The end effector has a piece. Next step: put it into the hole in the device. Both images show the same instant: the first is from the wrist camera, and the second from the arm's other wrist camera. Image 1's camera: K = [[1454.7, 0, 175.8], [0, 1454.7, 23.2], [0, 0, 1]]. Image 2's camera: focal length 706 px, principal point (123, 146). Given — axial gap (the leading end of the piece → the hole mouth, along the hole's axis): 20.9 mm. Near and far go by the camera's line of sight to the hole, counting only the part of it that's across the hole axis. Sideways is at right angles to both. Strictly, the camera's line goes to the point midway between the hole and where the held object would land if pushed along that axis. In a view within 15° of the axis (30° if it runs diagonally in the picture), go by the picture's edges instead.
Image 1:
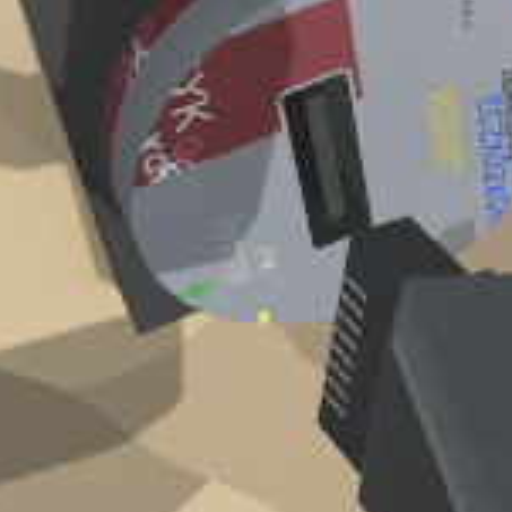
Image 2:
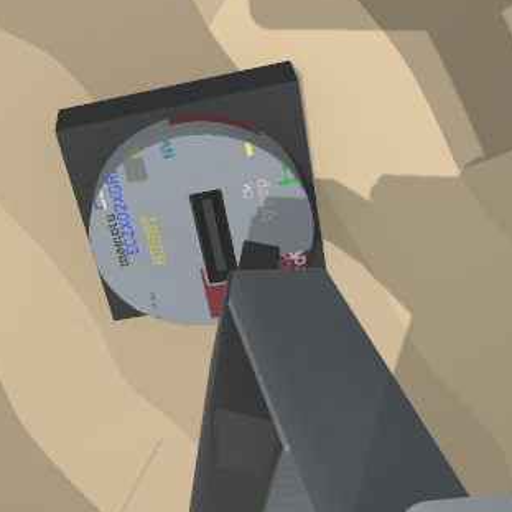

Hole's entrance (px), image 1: (329, 164)
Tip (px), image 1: (361, 321)
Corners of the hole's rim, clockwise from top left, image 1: (280, 96), (346, 69), (373, 226), (313, 250)
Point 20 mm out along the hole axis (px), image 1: (411, 294)
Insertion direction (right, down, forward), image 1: [-0.33, -0.57, 0.76]
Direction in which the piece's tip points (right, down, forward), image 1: [-0.48, -0.48, 0.74]
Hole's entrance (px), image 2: (214, 237)
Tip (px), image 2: (251, 290)
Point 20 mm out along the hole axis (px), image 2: (222, 291)
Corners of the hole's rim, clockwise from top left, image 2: (188, 194), (221, 188), (240, 278), (209, 284)
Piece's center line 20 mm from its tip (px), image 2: (244, 363)
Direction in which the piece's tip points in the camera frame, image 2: [0.21, -0.48, 0.85]
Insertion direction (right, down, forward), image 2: [0.04, -0.43, 0.90]
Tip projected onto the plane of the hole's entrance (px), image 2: (240, 234)
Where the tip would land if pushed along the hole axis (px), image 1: (279, 182)

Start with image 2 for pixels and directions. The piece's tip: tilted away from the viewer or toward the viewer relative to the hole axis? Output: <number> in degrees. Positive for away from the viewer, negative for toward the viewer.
-1.8

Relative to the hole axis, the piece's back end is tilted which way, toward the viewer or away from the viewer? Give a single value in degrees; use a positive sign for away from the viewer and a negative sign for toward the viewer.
1.8

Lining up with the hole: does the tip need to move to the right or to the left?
Left

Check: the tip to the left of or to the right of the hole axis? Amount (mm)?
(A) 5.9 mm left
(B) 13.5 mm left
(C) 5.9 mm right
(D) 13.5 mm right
C

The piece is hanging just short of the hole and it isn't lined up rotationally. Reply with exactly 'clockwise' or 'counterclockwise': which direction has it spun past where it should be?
clockwise

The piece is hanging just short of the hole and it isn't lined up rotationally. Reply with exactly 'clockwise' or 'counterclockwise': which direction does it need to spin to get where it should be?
counterclockwise

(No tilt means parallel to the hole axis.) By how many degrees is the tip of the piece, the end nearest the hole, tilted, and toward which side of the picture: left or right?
10.3° to the right

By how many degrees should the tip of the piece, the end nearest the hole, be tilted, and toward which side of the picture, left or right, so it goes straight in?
10.3° to the left

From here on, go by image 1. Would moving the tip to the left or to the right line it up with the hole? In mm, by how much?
5.6 mm right
